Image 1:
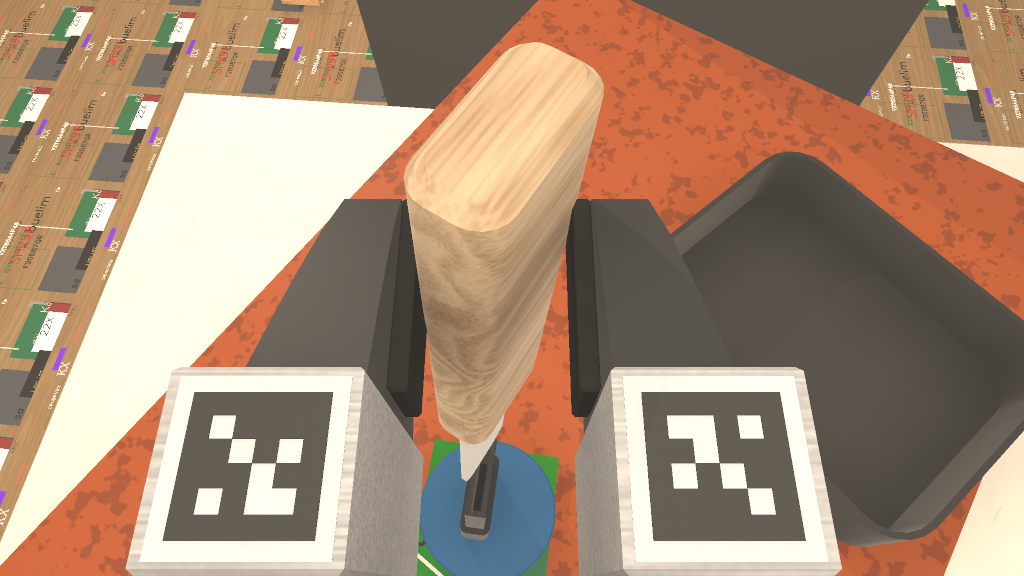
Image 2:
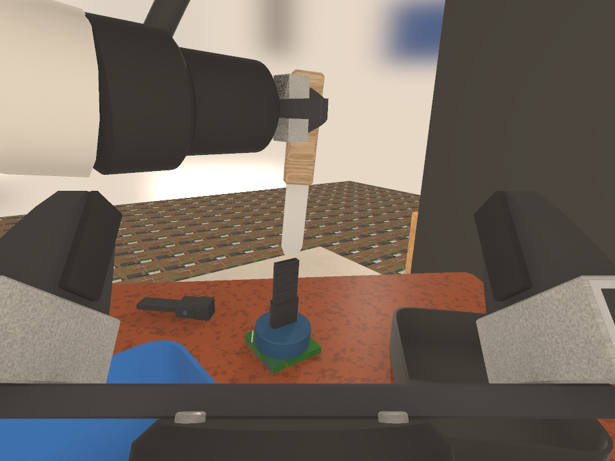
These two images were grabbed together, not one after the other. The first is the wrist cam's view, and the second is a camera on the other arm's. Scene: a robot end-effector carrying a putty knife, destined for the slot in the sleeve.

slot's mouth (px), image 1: (481, 475)
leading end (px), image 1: (481, 457)
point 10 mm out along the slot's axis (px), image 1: (481, 470)
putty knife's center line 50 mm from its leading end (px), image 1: (485, 408)
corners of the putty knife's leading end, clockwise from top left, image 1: (491, 439), (493, 441), (472, 475), (469, 474)
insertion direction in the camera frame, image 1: [-0.06, 0.43, 0.90]
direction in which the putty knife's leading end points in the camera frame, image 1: [-0.07, 0.46, 0.89]
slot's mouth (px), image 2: (286, 261)
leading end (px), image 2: (290, 254)
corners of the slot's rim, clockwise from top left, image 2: (276, 262), (295, 258), (297, 259), (277, 264)
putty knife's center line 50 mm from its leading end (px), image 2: (296, 199)
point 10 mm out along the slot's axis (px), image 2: (287, 250)
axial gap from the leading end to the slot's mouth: 5.1 mm
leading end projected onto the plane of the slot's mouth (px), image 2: (290, 259)
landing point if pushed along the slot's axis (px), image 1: (481, 460)

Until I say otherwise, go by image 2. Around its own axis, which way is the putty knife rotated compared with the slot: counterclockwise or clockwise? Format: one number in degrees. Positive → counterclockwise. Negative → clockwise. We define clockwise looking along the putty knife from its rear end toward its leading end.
-24

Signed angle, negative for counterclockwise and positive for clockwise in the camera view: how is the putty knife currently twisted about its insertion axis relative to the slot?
24°

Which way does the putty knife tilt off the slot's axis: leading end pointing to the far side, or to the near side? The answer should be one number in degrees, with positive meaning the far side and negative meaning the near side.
-1

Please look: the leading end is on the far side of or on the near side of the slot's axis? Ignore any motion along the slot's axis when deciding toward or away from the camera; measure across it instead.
far side

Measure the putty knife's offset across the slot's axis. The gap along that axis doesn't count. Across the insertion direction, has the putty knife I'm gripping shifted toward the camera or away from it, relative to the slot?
It has shifted away from the camera.

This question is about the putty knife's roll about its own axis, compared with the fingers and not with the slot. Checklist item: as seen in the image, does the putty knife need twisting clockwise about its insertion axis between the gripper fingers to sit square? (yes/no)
No

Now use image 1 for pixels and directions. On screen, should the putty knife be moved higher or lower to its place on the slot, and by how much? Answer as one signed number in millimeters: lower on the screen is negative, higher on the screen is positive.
-4.4 mm

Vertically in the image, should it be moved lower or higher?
Lower

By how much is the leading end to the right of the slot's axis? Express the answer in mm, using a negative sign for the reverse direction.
0.0
